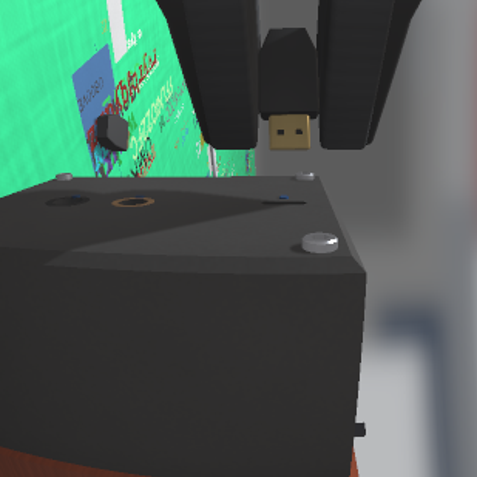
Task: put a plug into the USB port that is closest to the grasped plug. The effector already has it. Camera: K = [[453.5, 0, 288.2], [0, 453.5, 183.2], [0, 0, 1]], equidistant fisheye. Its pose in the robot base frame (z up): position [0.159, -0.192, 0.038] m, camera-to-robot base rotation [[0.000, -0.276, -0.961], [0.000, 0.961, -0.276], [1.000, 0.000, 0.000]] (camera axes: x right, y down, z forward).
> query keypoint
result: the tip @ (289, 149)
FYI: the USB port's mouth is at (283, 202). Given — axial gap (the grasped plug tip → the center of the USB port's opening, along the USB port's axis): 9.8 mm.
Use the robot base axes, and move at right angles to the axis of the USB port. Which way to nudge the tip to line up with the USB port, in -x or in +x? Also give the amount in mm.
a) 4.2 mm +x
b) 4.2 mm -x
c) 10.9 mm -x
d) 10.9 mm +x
a

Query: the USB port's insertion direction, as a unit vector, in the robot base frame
[-0.44, 0.90, 0.00]

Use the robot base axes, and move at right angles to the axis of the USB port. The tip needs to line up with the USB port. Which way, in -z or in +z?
-z

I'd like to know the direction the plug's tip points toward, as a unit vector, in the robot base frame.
[-0.16, 0.99, 0.02]

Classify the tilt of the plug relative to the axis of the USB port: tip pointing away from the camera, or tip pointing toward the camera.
toward

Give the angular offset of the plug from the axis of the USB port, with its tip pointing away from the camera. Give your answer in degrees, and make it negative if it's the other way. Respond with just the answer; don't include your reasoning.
-16.5

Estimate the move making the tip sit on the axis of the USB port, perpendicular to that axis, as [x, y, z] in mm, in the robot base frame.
[4.2, 2.1, -1.2]

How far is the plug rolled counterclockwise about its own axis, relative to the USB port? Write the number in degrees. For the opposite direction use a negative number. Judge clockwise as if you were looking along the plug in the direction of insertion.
0.0

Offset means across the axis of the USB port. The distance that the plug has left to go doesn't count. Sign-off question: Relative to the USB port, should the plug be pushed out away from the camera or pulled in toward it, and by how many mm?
In toward the camera, 4.7 mm

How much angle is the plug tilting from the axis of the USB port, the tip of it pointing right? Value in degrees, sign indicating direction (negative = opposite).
1.0

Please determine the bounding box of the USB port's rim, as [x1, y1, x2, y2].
[261, 201, 306, 204]

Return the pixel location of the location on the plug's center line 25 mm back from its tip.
(287, 35)

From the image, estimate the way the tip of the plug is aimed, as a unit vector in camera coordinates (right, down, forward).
[0.02, 0.99, -0.11]

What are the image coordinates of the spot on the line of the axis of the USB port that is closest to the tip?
(283, 152)

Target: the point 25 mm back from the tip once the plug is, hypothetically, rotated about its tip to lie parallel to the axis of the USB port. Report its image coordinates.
(289, 24)

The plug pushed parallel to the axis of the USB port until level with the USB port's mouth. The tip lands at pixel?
(289, 197)
